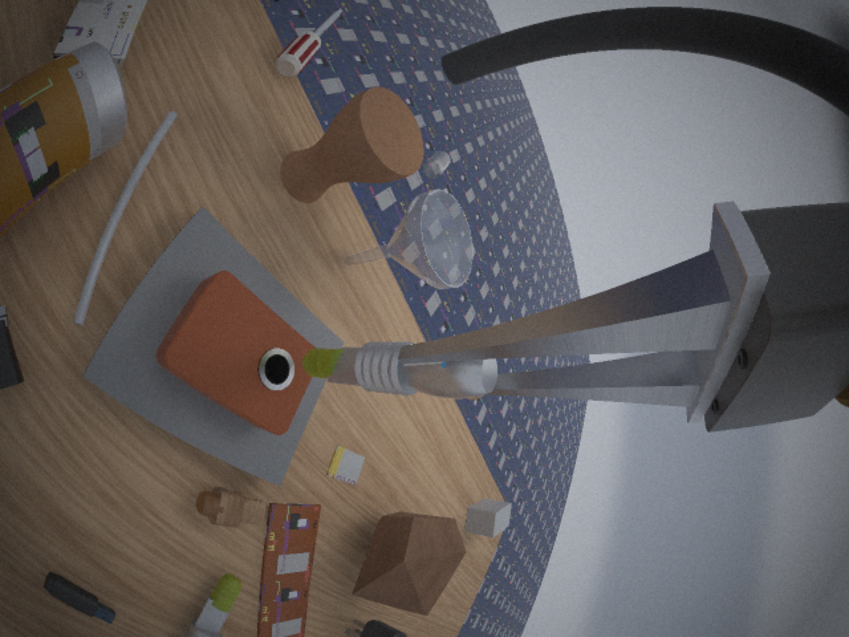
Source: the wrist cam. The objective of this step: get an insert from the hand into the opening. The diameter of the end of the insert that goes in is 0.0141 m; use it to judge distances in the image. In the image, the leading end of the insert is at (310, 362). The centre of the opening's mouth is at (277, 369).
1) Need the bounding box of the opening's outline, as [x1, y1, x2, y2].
[265, 354, 289, 383]

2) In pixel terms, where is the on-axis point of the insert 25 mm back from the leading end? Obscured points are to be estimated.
(344, 364)

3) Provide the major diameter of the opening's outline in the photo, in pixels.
29

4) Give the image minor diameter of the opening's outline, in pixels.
24

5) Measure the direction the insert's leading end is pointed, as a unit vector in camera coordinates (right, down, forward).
[-0.83, 0.02, 0.55]

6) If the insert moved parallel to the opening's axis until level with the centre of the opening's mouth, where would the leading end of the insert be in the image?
(298, 361)

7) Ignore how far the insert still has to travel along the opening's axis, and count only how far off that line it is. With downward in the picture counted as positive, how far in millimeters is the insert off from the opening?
-4 mm

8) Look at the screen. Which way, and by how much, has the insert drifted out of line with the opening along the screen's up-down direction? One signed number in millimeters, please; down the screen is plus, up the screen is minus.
-4 mm

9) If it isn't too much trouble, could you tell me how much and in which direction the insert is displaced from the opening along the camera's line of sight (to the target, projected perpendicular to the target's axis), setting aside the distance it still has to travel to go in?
13 mm away from the camera

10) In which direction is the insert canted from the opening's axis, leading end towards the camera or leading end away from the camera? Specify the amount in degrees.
1 deg towards

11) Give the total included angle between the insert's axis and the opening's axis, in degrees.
2
